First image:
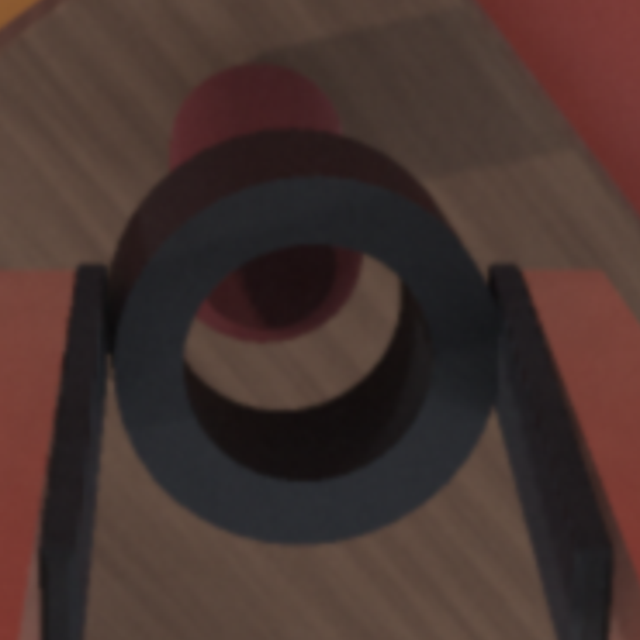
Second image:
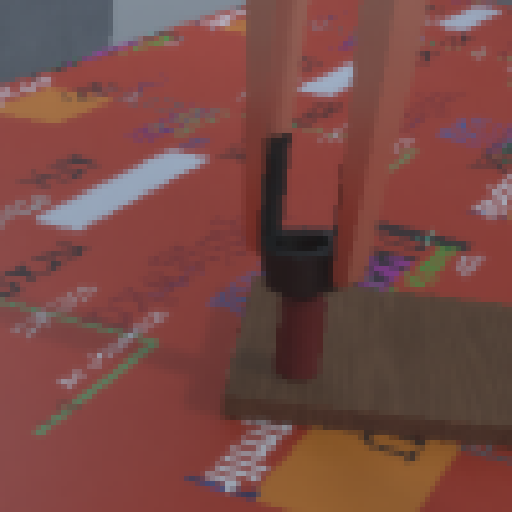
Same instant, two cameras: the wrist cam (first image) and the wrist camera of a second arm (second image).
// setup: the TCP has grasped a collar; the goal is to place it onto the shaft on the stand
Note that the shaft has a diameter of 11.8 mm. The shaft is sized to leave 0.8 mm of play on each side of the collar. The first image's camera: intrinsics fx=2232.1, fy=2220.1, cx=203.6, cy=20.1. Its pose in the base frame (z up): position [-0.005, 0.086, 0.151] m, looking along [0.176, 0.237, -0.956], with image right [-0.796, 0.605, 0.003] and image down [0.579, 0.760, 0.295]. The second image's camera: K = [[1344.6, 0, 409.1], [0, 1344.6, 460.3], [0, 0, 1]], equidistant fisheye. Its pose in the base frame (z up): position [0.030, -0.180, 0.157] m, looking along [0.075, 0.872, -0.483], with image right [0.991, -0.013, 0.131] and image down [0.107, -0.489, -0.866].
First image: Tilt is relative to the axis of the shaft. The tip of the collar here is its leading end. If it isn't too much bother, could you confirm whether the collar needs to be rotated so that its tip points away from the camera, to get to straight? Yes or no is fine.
No
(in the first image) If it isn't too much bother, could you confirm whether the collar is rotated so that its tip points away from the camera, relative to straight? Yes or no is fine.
Yes
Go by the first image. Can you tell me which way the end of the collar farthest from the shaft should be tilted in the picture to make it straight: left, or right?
Left
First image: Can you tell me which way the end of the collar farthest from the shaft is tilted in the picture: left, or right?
Right
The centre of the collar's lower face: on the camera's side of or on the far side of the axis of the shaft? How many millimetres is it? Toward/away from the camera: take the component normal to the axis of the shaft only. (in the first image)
far side, 0.9 mm
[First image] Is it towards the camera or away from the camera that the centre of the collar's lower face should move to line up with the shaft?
towards
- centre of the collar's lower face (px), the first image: [285, 300]
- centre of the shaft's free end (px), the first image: [265, 265]
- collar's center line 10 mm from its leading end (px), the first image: [307, 360]
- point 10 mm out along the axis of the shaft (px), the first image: [271, 338]
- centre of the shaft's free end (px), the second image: [304, 294]
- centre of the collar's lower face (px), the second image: [304, 280]
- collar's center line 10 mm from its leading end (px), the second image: [303, 243]
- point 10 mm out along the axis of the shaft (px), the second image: [308, 257]
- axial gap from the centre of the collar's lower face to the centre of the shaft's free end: 3.3 mm
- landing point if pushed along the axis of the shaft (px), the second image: [303, 292]
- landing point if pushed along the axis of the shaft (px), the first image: [283, 277]
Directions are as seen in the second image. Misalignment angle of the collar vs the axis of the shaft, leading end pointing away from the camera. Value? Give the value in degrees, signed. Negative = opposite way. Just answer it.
1
